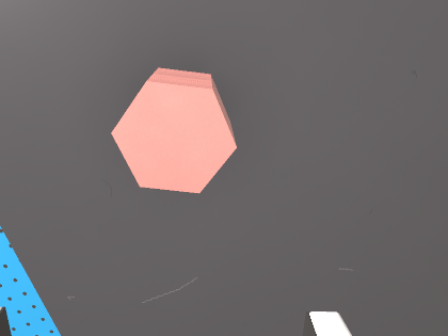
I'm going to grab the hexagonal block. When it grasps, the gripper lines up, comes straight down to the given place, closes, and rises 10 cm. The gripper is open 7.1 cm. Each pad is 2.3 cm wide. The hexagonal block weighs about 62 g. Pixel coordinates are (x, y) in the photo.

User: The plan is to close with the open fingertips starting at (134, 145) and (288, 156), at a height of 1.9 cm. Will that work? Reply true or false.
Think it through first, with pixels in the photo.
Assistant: Way in: a finger hits the hexagonal block at (123, 156).
Answer: false
